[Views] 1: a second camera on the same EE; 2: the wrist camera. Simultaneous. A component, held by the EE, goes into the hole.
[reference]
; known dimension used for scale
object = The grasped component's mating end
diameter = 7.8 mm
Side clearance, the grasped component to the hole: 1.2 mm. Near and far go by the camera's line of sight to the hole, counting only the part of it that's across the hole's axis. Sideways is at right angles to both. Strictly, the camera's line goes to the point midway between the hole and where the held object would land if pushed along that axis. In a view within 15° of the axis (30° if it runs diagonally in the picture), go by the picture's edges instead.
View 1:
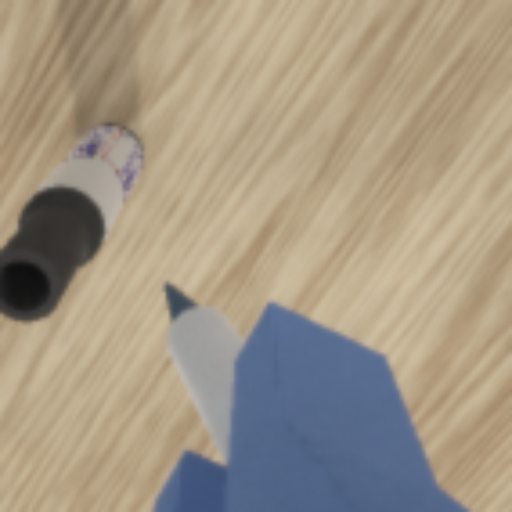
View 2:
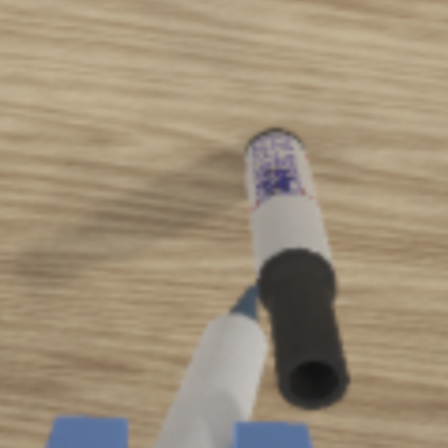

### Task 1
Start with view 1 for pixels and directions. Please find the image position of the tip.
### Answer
[168, 286]
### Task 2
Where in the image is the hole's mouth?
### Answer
[22, 286]
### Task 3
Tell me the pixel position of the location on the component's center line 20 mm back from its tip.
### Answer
[191, 323]
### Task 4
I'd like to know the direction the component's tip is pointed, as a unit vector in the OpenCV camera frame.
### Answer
[-0.29, -0.31, 0.91]
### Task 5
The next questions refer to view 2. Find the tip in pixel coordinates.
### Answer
[253, 287]
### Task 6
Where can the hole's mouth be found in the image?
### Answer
[313, 381]
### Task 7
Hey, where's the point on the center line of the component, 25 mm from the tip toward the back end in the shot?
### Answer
[235, 340]
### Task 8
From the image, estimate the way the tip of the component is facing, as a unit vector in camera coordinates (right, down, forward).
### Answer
[0.19, -0.16, 0.97]
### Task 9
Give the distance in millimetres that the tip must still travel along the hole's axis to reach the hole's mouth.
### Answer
2.2 mm
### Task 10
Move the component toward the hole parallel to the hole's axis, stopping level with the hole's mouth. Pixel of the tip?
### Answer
[253, 280]
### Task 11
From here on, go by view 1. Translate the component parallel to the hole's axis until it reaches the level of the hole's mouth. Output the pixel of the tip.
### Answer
[169, 281]
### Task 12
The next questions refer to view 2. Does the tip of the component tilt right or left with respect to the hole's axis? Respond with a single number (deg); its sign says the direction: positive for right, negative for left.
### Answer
8
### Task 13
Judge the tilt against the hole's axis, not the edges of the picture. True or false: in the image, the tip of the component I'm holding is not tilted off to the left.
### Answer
True
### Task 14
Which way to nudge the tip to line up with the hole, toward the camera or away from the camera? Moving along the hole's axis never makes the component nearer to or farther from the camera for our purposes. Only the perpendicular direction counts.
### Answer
Away
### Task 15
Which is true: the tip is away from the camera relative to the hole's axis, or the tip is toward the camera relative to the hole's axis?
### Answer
Toward
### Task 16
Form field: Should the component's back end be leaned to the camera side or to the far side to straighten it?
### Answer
The back end should be leaned 15° to the far side.
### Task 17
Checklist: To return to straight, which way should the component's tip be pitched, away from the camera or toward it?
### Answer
The tip should be pitched 15° toward the camera.
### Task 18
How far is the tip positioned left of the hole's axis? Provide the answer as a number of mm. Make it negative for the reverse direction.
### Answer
9.1
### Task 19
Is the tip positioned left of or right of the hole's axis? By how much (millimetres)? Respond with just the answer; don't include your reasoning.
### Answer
9.1 mm left
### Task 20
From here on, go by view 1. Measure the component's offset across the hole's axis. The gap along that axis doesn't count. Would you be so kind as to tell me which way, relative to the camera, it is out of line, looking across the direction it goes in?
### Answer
Toward the camera
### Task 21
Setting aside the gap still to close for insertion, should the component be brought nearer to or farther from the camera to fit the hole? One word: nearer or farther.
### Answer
farther
